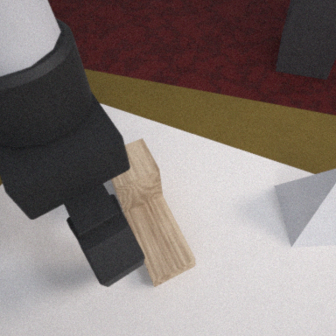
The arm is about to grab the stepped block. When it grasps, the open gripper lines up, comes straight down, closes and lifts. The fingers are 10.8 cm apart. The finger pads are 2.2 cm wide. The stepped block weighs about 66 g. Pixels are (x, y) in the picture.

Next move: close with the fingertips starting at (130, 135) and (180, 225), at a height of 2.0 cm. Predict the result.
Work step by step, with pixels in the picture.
Way in: clear.
The fingers overlap it by 3.9 cm from their tips.
Width at the pads: 3.4 cm
Once gripped, the pads press on it head-on.
Weight: about 66 g
Center of mass: (142, 199), 2.2 cm horizontally from the middle of where it's gripped
The pads can hold that.
Answer: It's held firmly, and lifts cleanly.
